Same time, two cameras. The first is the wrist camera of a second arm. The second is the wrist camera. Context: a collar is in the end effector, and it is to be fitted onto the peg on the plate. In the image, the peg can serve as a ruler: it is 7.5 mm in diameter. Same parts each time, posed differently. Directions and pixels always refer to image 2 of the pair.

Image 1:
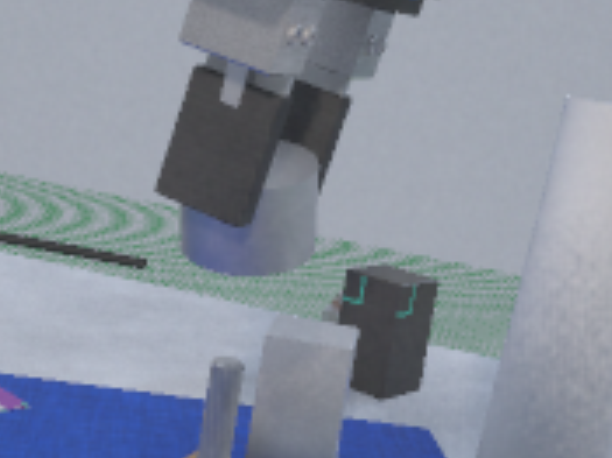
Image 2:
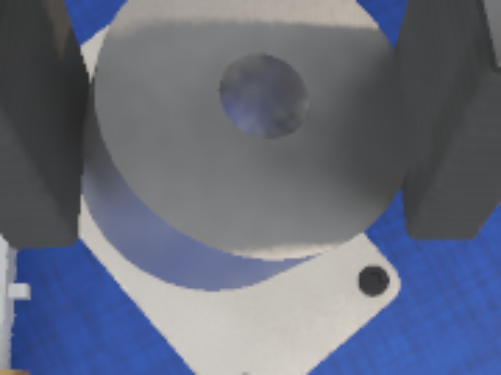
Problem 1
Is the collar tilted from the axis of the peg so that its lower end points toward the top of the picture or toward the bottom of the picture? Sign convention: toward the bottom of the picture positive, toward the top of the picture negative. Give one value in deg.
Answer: 0
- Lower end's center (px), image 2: x=209, y=161
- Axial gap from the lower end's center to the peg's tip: 26.0 mm

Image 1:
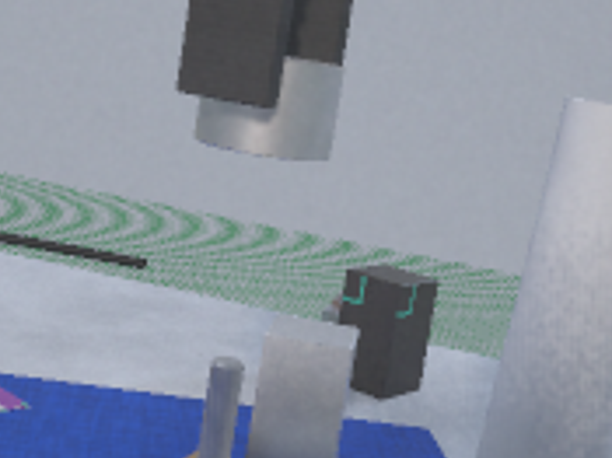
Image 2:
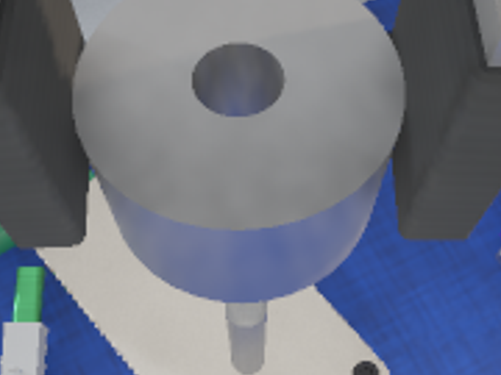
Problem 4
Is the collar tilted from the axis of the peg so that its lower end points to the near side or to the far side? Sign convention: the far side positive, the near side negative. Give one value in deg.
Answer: 0
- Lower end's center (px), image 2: x=241, y=179
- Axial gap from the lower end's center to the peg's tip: 48.4 mm

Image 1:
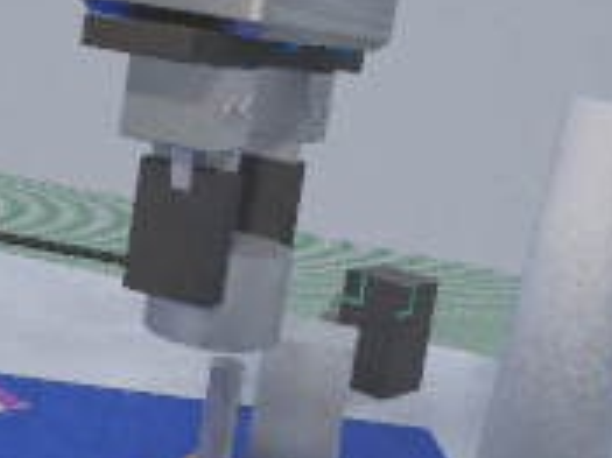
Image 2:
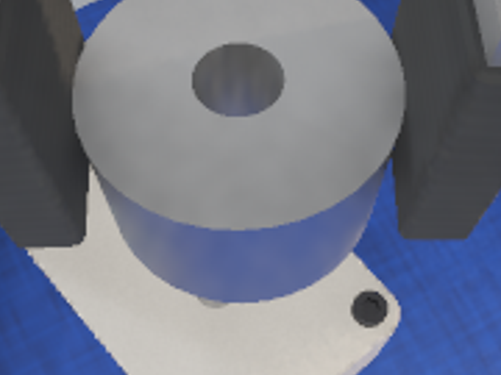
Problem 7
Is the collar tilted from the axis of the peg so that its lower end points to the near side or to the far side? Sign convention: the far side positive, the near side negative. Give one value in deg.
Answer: 0
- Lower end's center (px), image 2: x=241, y=179
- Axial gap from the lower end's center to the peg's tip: 6.9 mm

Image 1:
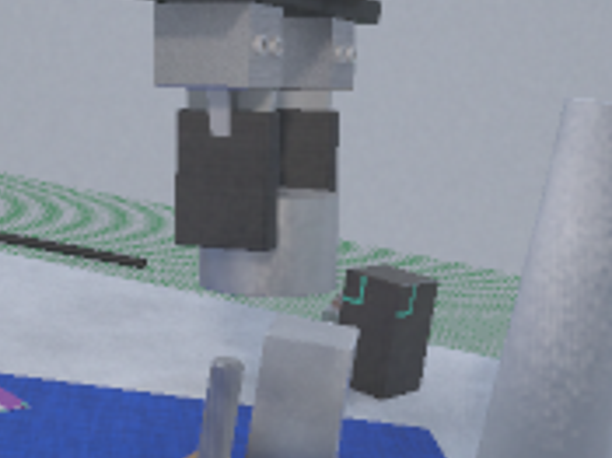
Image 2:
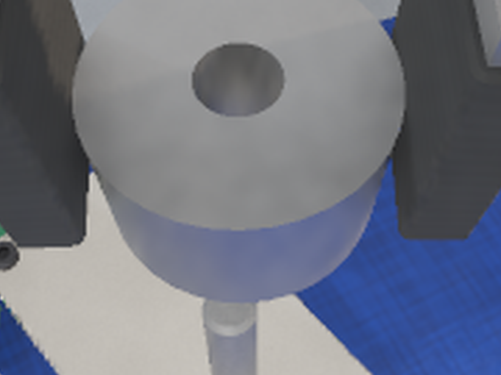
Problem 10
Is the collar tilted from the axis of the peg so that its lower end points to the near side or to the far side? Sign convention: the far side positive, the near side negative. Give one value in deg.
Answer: 8
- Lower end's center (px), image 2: x=241, y=179
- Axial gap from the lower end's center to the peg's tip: 19.2 mm

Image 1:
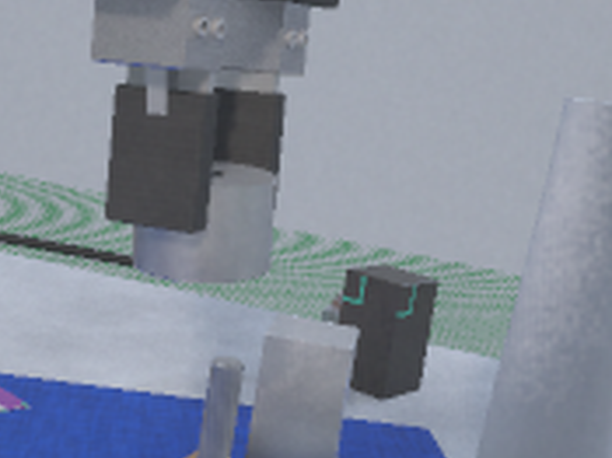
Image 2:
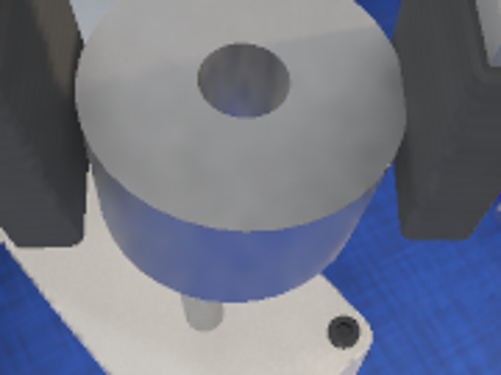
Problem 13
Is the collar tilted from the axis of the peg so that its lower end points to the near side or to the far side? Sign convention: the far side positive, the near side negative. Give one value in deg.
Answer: 5
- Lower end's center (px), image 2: x=230, y=178
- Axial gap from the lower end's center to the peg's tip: 21.4 mm

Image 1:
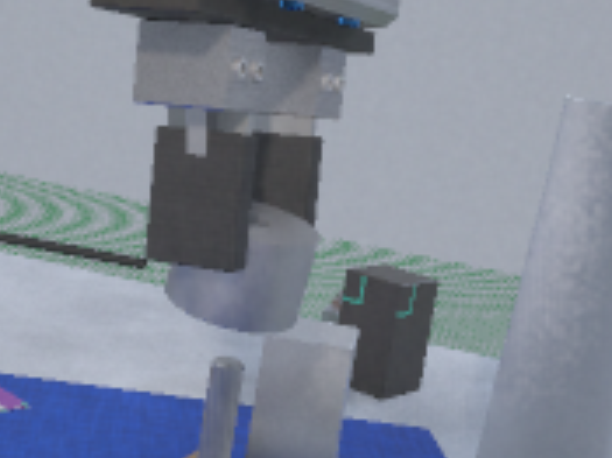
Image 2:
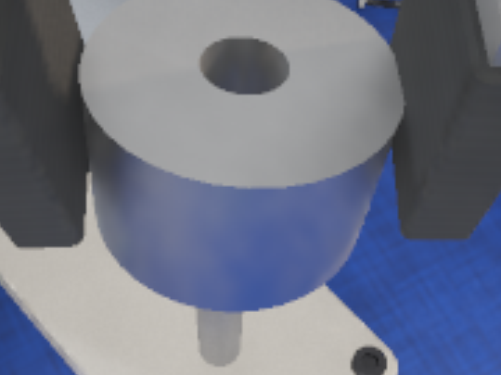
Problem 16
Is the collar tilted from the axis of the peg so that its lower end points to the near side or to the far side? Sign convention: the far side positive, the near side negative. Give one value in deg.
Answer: -8
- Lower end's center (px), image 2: x=228, y=198
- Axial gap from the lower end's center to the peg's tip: 12.9 mm
